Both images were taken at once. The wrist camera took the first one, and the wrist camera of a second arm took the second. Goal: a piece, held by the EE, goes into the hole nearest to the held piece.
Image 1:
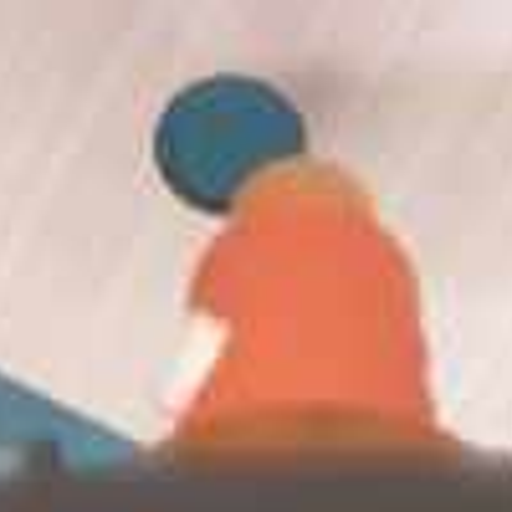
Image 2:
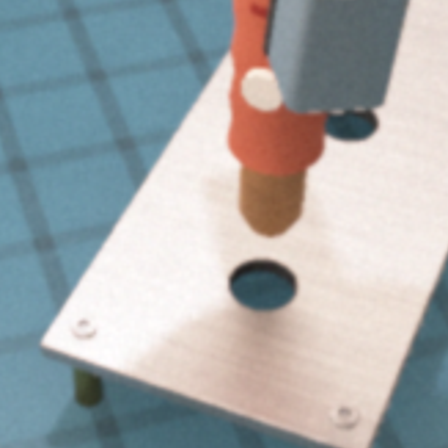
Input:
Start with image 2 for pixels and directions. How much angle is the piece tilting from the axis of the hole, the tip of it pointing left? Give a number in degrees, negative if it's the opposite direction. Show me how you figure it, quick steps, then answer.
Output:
Tip at [269, 221]
20 mm back along its center line: [276, 131]
If it were straight, that would be at [277, 132]
The difference has a component of 0.2 px left
At about 6.3 px/mm, that's 0.2 / 6.3 = 0.0 mm
Its back end leans asin(0.0 / 20) = 0° that way
Answer: 0
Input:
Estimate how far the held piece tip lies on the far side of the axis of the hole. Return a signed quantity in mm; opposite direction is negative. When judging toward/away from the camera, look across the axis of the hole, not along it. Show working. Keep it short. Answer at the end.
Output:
Image 2: tip at [269, 221], hole at [263, 284]
Image 1: tip at [301, 208], hole at [230, 147]
Let g be the gap along the axis, d the offset away from image 2's camera, and s the offset to the right in image 2
s ≈ 0.2 mm
In image 2 it looks 10.7 mm out along the axis: 0.67 g + 0.74 d = 10.7
In image 1 it looks 5.7 mm across the axis (right is positive): 0.99 d - 0.12 s = 5.7
Solving: g = 9.6 mm, d = 5.8 mm
Answer: +5.8
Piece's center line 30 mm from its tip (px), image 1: [305, 389]
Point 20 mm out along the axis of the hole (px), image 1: [222, 246]
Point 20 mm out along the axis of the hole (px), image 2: [270, 200]
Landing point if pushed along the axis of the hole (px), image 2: [266, 260]
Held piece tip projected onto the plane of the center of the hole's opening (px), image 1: [301, 163]
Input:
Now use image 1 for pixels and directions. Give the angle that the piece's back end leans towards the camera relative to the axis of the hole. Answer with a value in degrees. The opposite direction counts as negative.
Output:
0
